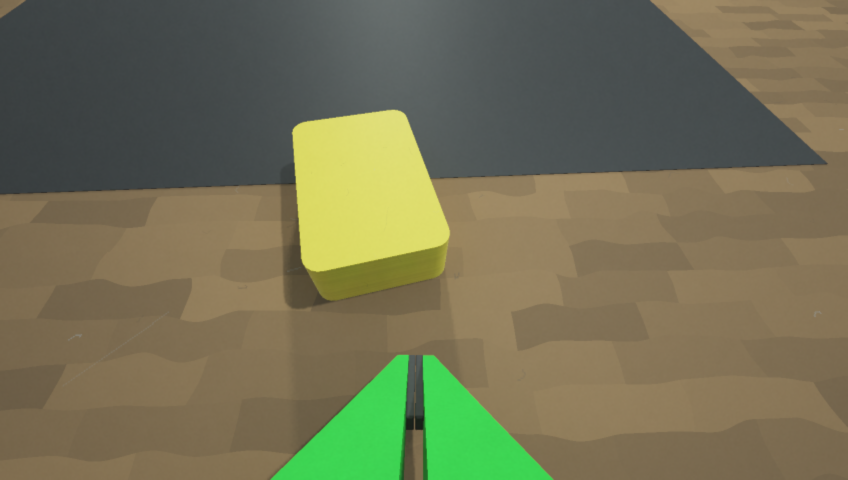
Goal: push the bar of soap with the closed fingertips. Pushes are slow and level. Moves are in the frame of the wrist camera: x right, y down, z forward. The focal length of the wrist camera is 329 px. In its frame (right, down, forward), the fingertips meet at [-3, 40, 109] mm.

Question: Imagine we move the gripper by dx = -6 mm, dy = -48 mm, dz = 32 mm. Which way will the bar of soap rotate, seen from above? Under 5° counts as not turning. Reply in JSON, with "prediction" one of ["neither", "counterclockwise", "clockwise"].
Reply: {"prediction": "counterclockwise"}

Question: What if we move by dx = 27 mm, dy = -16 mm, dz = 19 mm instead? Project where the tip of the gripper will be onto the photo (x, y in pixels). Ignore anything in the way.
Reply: [486, 301]
